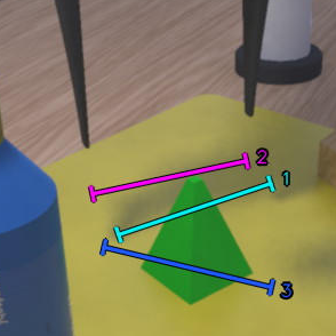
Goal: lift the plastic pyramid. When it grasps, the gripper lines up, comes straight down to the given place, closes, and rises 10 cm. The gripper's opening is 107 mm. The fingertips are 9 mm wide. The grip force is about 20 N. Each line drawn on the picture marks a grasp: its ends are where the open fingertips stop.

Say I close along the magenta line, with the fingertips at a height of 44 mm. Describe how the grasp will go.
The fingers miss it, and close on air.
